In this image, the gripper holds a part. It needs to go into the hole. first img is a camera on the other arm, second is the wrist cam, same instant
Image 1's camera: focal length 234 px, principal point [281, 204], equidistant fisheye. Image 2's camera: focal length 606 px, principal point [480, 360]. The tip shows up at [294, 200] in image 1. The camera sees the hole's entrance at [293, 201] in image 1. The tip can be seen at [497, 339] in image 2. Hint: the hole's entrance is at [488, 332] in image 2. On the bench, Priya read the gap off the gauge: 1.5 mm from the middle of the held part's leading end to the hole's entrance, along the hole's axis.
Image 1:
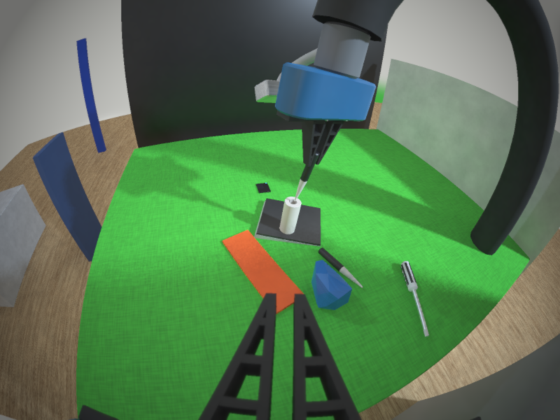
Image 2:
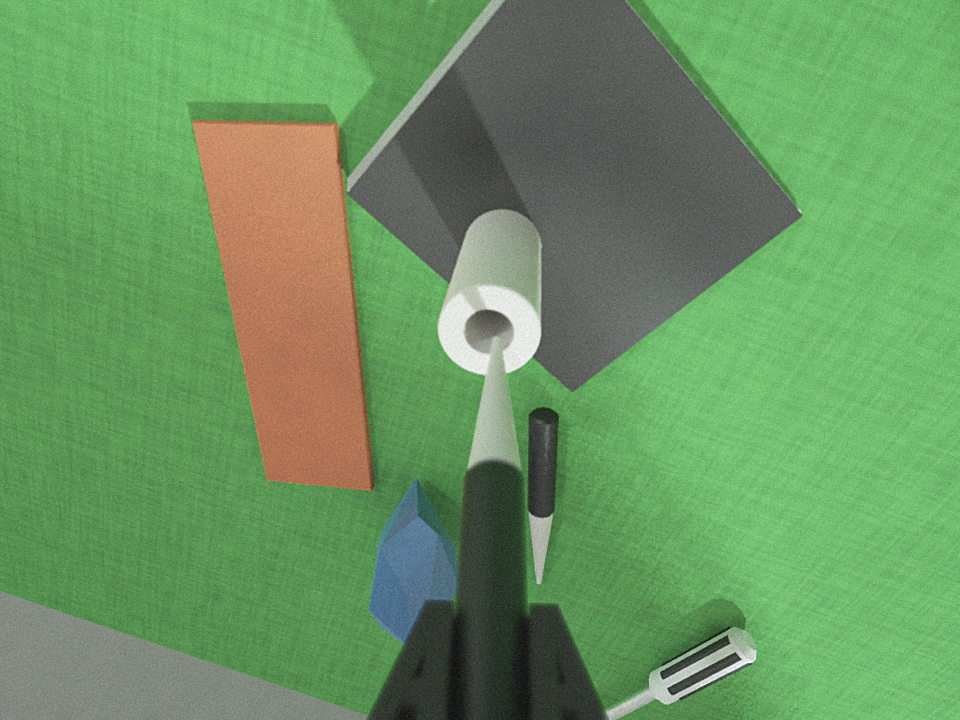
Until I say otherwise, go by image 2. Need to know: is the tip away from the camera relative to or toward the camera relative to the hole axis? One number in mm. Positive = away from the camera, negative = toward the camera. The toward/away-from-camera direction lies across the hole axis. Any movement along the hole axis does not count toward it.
1

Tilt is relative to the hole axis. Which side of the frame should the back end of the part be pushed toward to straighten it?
Left

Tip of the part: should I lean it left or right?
Right.

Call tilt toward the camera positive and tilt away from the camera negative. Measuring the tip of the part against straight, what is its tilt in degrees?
+8°

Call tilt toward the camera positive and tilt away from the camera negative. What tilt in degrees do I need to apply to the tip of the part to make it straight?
-8°

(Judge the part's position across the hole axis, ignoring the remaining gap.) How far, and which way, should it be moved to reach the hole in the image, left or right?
2 mm left

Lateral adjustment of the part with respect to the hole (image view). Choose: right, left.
Left
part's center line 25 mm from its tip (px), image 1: [300, 188]
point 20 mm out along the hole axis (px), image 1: [295, 190]
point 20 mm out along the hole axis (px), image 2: [481, 378]
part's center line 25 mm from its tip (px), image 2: [495, 416]
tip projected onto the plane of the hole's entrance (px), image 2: [497, 336]
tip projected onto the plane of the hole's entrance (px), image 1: [294, 201]

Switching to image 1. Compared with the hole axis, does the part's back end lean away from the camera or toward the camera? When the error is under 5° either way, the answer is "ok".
ok

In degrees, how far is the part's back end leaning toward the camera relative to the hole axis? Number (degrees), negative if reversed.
4
